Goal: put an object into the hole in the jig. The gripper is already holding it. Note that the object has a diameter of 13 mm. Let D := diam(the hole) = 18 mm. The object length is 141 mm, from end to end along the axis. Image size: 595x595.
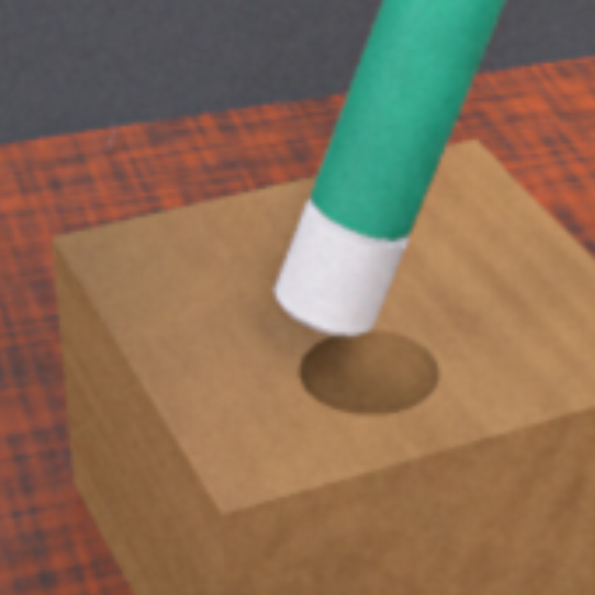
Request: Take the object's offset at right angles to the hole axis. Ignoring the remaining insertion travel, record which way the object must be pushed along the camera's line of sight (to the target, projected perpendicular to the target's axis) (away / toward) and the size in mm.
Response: Away, 2.0 mm
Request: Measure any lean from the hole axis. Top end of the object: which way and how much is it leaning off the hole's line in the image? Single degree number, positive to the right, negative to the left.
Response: 18°
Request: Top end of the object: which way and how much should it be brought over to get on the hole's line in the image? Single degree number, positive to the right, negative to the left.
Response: -18°
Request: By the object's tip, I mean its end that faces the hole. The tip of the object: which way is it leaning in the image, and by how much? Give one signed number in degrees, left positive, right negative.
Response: 18°
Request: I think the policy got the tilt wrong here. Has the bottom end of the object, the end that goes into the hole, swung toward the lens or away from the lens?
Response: toward
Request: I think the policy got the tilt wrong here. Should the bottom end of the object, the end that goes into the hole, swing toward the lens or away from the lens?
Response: away
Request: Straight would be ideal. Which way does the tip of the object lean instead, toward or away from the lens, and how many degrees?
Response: Toward the lens, 10°
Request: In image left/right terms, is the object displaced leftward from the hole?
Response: Yes
